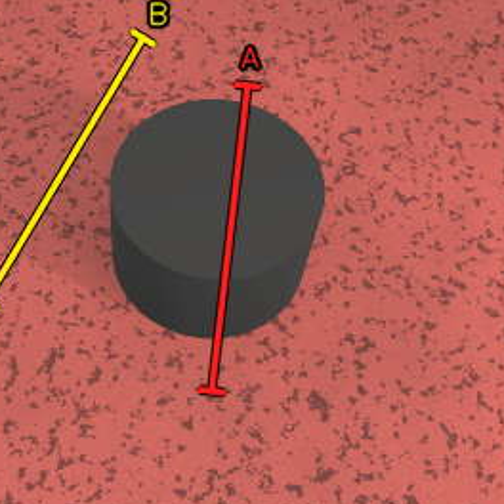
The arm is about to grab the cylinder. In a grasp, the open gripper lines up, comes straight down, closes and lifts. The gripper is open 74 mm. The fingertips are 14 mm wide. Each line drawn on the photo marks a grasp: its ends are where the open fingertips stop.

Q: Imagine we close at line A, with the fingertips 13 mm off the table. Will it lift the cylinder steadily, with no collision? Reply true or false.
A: true
